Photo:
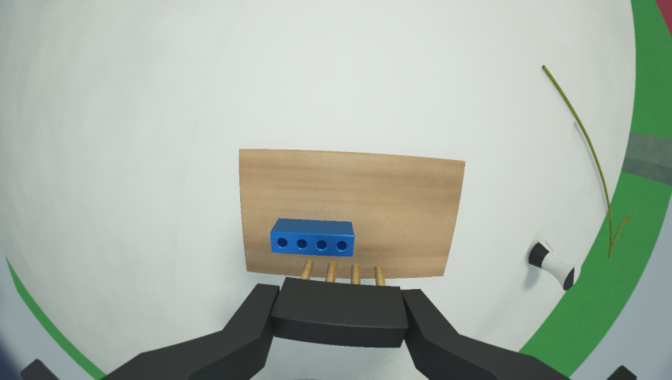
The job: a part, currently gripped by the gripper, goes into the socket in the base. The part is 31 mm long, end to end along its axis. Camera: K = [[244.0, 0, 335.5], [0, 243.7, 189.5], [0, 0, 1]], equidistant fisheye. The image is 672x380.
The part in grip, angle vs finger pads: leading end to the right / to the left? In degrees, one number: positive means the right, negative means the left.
5
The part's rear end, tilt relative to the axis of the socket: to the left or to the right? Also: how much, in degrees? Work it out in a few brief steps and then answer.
Leading end at (344, 266)
30 mm back along its center line: (338, 334)
If it were straight, that would be at (349, 328)
The difference has a component of 10.0 px to the left
At about 4.12 px/mm, that's 10.0 / 4.12 = 2.4 mm
Its rear end leans asin(2.4 / 30) = 5° that way, so its leading end points to the right
So: 5 degrees left
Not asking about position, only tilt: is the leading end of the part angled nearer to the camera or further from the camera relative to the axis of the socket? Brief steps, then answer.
Leading end at (344, 266)
30 mm back along its center line: (338, 334)
If it were straight, that would be at (349, 328)
The difference has a component of 6.0 px further from the camera
At about 2.7 px/mm, that's 6.0 / 2.7 = 2.2 mm
Its rear end leans asin(2.2 / 30) = 4° that way, so its leading end points nearer to the camera
So: Nearer
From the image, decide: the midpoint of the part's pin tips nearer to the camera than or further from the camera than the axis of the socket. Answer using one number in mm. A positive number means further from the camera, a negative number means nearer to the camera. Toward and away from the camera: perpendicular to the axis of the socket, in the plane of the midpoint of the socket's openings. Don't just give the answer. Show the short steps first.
Leading end at (344, 266), socket at (311, 245)
Gap along the axis ≈ 14.8 mm
Pushed straight in, it lands at (342, 247)
Its miss has a component of 0.6 px further from the camera
Scale that way ≈ 2.22 px/mm
Offset = 0.6 / 2.22 = 0.3 mm
So: 0.3
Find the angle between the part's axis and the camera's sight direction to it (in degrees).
35
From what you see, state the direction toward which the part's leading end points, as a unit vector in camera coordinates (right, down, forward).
[0.07, -0.30, 0.95]
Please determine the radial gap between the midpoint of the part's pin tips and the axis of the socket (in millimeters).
12.3
